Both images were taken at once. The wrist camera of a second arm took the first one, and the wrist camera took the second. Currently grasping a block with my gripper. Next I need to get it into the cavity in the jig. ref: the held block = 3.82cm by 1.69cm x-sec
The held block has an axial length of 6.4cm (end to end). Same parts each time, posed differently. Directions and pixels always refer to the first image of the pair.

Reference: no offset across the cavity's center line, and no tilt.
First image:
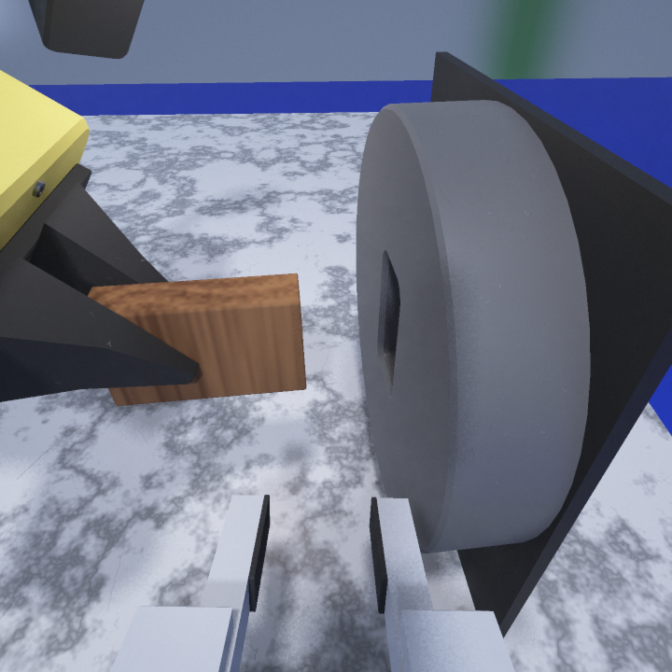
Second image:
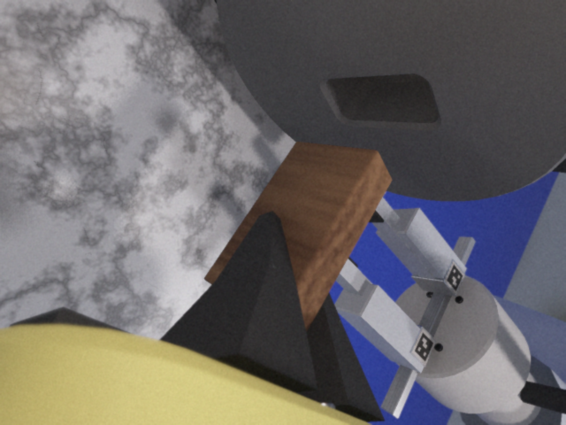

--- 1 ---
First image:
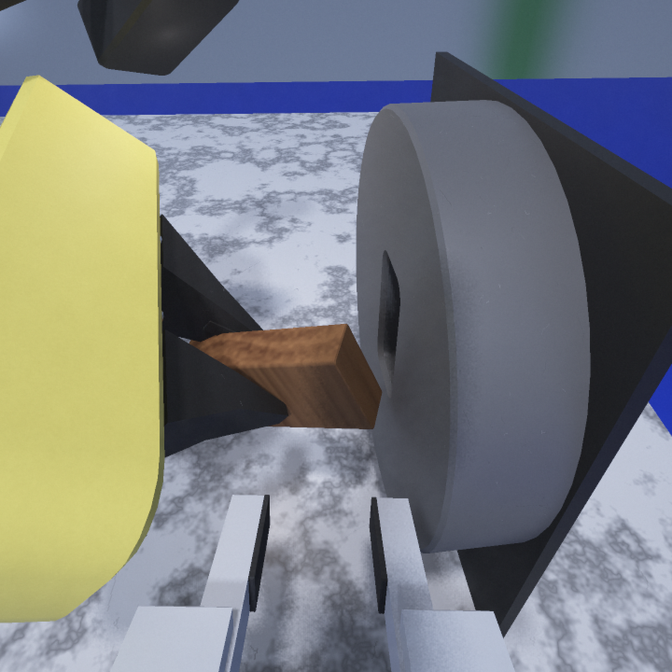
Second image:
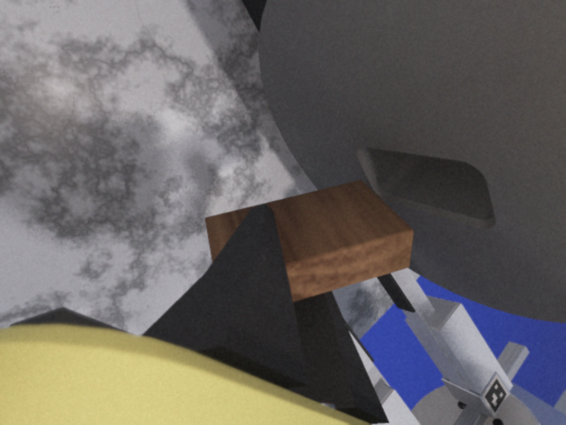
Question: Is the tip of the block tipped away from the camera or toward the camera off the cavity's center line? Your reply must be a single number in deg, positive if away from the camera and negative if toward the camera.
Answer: -30

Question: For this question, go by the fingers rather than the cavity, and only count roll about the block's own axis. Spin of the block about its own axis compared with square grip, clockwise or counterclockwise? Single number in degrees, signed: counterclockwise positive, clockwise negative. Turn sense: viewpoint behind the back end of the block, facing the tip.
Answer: 9

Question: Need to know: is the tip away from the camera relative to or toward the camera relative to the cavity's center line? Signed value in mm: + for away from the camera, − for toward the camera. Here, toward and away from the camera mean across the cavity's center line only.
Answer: -1

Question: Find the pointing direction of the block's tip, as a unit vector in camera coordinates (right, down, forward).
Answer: [0.90, -0.06, -0.43]

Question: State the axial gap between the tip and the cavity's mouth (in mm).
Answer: 10 mm
